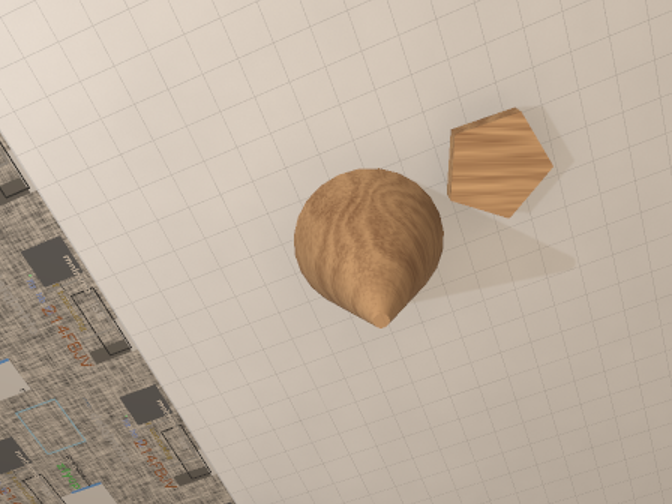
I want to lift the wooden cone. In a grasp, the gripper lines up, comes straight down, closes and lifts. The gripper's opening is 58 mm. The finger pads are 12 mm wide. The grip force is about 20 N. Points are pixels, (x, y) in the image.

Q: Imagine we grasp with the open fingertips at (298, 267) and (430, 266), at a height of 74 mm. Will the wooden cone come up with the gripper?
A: No
